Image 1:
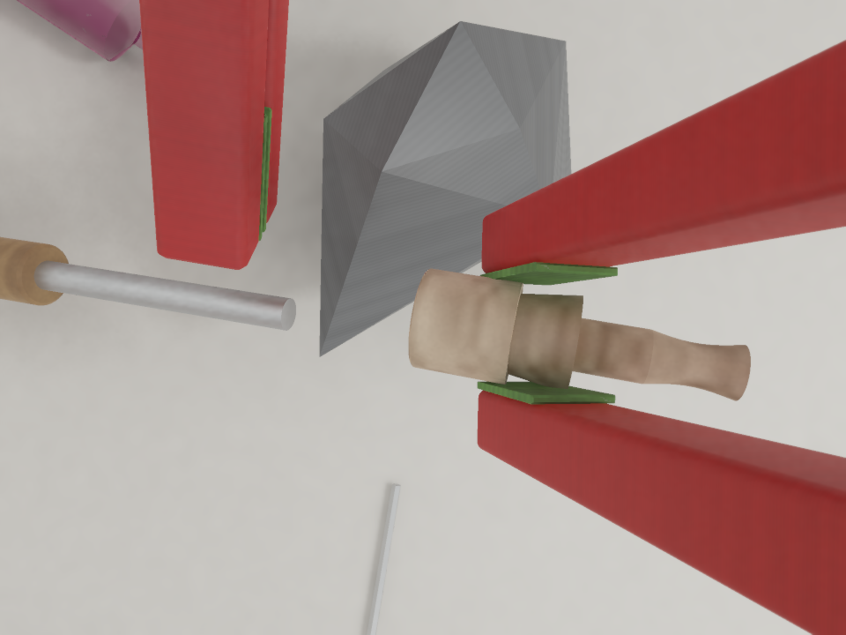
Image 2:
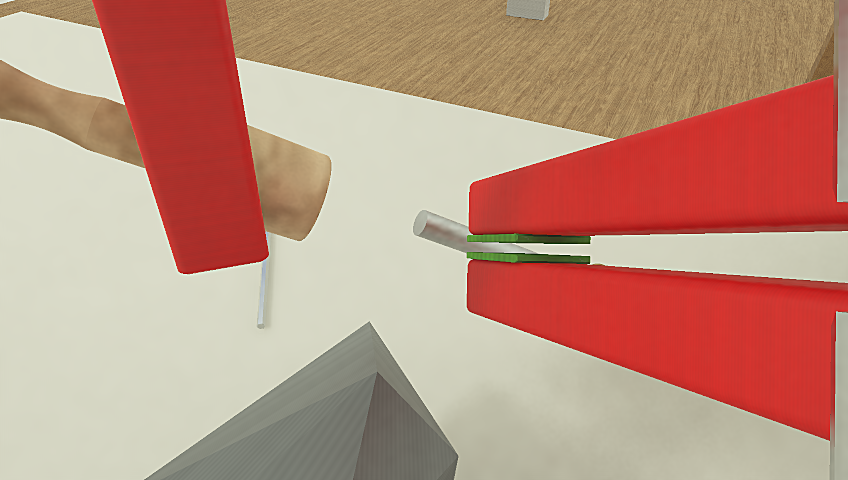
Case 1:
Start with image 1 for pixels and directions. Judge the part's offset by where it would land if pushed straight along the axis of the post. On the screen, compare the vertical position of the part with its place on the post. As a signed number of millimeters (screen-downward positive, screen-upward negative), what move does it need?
+3.1 mm
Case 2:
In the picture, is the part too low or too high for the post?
It's too high in the picture.
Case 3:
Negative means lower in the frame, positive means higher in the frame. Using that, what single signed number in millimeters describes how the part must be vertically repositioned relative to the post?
-3.1 mm
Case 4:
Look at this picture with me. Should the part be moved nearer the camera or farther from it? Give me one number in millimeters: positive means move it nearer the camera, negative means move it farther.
+1.5 mm
